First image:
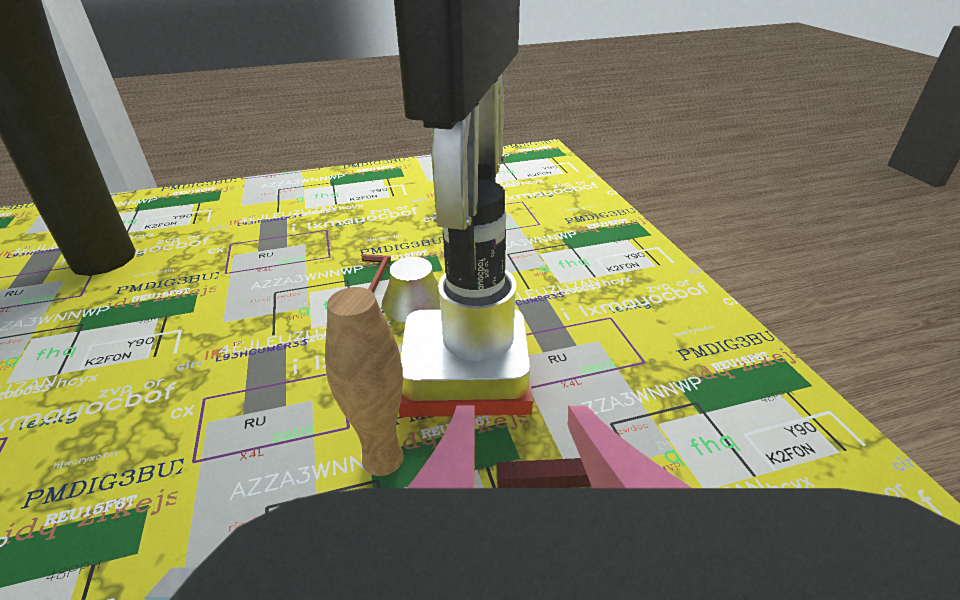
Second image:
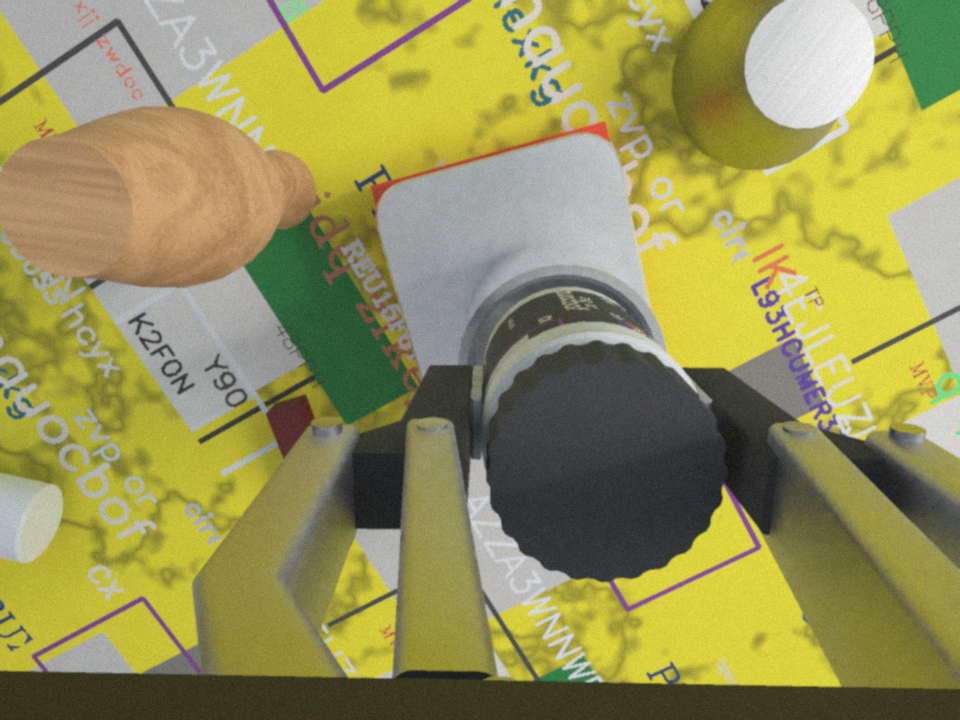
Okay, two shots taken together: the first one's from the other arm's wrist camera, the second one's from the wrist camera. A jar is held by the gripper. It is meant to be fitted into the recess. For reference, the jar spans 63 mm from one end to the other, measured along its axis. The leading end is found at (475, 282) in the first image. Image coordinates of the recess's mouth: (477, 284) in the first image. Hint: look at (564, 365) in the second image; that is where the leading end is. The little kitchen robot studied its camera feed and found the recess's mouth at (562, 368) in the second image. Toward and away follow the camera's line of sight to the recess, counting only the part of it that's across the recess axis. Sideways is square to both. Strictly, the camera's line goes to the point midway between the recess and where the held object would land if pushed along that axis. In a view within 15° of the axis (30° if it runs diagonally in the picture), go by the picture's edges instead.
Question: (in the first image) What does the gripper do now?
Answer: It's lined up and straight, so guide it straight in.
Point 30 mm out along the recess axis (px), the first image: (476, 244)
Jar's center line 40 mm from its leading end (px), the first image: (474, 227)
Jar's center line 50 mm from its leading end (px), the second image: (593, 443)
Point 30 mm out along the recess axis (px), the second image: (577, 409)
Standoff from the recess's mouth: 1.4 mm
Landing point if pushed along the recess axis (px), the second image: (563, 363)
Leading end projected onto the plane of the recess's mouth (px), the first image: (475, 283)
